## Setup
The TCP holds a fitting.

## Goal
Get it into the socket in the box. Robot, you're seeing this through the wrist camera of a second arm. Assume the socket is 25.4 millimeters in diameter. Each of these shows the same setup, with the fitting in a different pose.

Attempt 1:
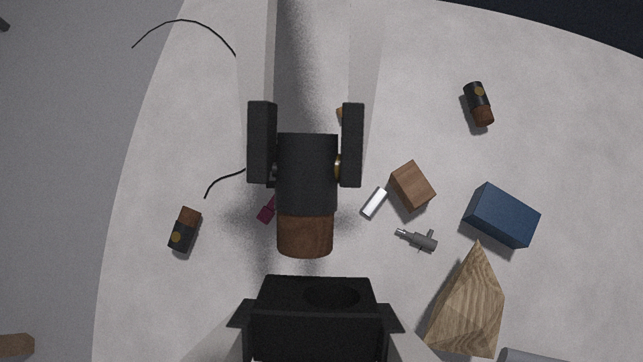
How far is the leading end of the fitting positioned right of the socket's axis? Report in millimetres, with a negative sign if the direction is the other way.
-12.3
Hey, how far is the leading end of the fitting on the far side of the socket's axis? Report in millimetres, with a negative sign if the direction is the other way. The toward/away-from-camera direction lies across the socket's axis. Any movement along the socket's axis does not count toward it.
4.4
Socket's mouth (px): x=331, y=295
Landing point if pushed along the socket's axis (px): x=303, y=290

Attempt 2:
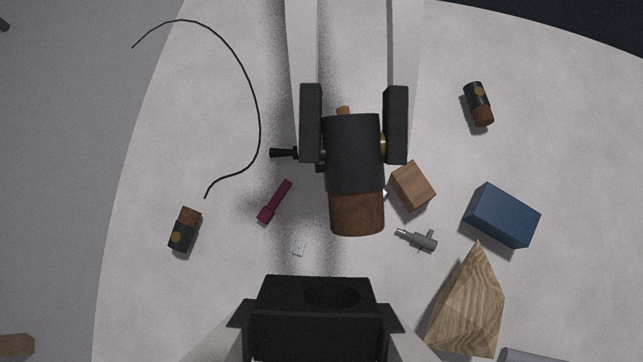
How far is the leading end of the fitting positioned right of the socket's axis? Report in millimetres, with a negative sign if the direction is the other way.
9.8
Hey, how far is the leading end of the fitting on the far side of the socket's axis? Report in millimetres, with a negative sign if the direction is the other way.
10.8
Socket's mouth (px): x=331, y=295
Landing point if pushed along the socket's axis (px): x=353, y=286

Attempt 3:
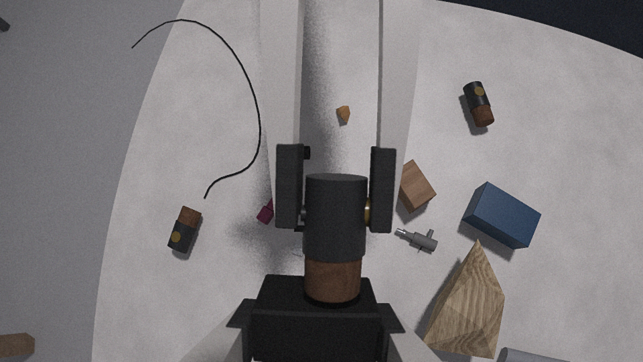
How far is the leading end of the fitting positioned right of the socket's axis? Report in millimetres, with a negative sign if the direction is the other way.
0.0
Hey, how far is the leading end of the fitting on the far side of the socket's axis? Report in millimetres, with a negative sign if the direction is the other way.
0.0
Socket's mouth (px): x=331, y=295
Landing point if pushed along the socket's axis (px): x=331, y=295

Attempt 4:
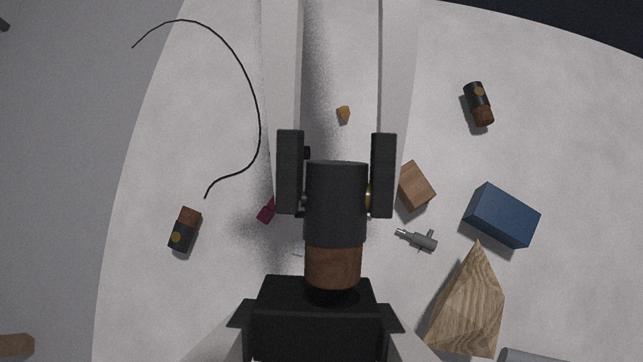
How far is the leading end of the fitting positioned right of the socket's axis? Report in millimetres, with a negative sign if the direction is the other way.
-0.1
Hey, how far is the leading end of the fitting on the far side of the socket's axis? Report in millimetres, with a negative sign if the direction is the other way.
0.5
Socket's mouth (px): x=331, y=295
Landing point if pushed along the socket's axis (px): x=331, y=295

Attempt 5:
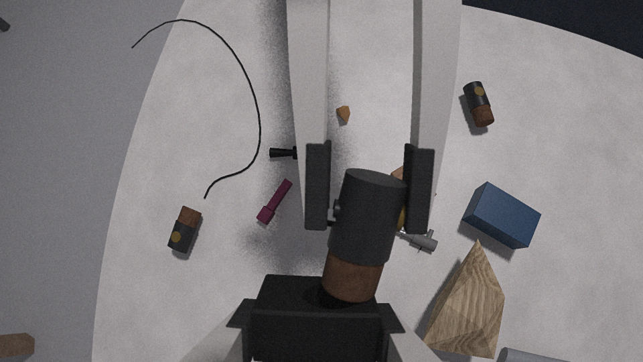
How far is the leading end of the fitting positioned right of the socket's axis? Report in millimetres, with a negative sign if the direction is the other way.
6.9
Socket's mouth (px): x=331, y=295
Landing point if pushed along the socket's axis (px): x=347, y=296

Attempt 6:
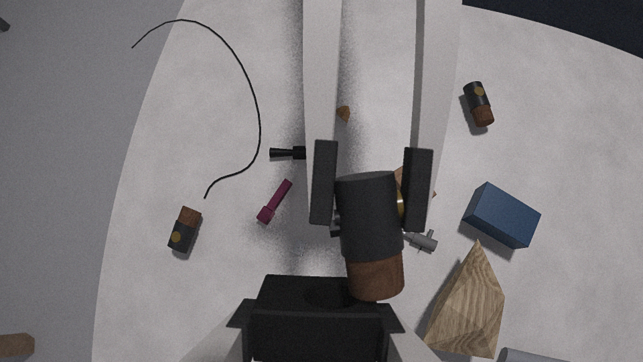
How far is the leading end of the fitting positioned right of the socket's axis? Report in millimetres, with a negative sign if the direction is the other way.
19.5
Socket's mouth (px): x=331, y=295
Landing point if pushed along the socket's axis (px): x=376, y=297

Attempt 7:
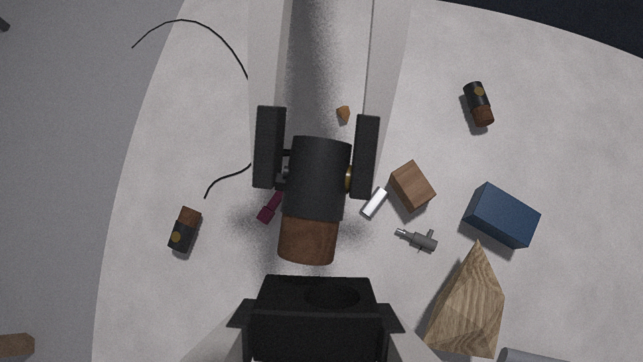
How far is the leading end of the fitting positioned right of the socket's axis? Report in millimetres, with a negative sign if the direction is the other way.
-12.0
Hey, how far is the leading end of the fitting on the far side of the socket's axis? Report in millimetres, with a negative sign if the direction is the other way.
0.7
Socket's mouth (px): x=331, y=295
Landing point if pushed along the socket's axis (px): x=304, y=293

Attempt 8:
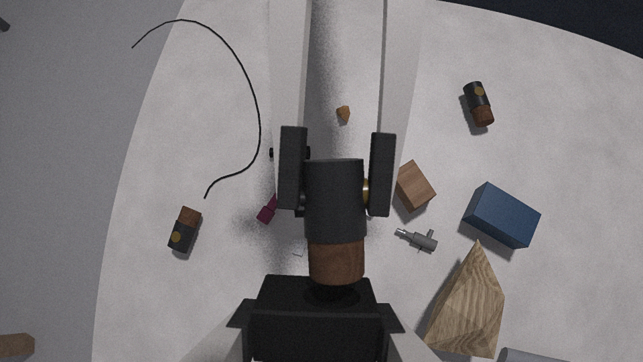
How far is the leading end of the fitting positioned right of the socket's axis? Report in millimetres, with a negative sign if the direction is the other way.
1.8
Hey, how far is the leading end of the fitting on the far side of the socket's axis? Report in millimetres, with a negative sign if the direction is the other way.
2.6
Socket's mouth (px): x=331, y=295
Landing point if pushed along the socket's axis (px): x=335, y=293
